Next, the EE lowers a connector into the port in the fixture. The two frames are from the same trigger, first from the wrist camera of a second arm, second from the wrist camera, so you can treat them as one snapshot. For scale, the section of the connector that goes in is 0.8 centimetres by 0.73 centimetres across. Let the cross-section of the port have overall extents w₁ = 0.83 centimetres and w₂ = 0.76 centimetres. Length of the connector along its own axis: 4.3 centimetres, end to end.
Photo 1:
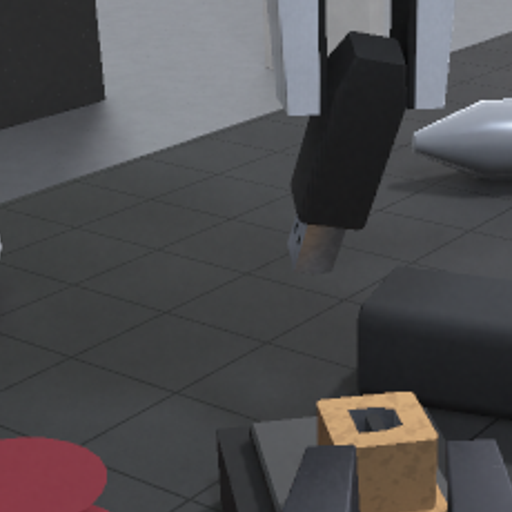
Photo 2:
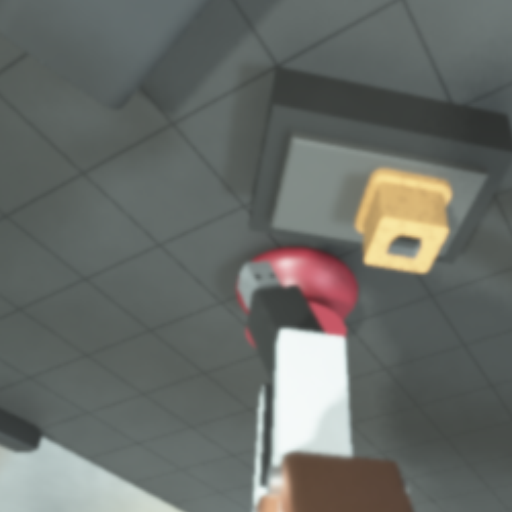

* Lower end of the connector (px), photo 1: (309, 260)
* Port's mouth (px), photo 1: (375, 419)
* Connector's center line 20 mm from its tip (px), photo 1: (338, 170)
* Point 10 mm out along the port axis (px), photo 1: (376, 363)
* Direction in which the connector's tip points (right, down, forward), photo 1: [-0.29, 0.65, 0.70]
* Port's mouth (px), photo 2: (405, 246)
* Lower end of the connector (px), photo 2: (255, 273)
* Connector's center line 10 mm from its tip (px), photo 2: (269, 300)
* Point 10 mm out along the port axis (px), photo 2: (407, 276)
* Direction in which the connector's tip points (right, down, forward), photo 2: [-0.36, -0.69, 0.62]
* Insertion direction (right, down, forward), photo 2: [0.02, -0.83, 0.56]
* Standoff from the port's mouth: 13.7 mm
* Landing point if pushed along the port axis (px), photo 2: (258, 232)
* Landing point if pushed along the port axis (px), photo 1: (311, 330)

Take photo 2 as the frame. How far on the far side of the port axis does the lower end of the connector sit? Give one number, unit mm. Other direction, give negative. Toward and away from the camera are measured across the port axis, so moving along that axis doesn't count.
-5.6

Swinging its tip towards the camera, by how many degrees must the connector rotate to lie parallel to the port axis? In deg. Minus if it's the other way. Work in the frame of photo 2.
7

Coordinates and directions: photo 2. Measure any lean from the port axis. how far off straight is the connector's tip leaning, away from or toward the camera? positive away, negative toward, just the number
+7°

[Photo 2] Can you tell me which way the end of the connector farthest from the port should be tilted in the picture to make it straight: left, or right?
Left

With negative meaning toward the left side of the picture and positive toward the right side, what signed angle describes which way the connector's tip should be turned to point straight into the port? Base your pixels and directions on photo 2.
+22°

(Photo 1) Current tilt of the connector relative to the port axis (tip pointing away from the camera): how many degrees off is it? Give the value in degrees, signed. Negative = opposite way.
18

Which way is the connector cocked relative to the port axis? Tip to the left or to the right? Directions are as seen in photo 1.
Left

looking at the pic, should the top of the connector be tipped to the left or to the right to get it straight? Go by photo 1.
left
